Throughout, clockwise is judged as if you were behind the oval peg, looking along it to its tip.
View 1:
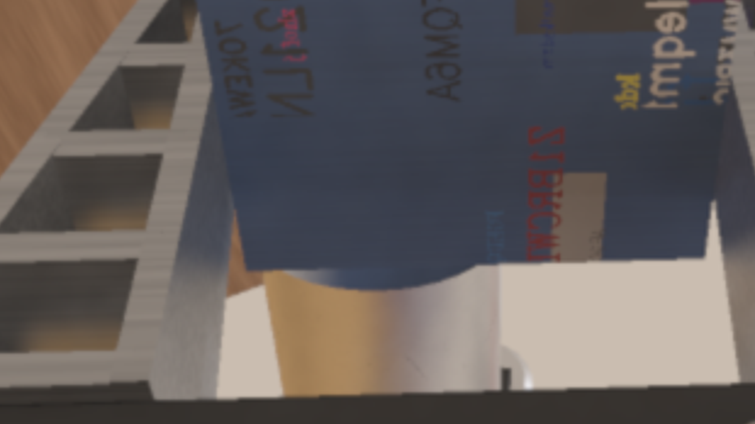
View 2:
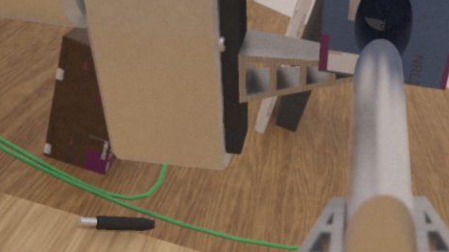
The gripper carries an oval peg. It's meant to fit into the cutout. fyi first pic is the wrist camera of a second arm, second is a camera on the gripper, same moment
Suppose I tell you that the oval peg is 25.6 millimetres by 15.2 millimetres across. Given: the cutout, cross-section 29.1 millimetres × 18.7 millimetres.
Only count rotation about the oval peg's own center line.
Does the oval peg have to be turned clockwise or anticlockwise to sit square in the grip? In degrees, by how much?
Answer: 7 deg anticlockwise
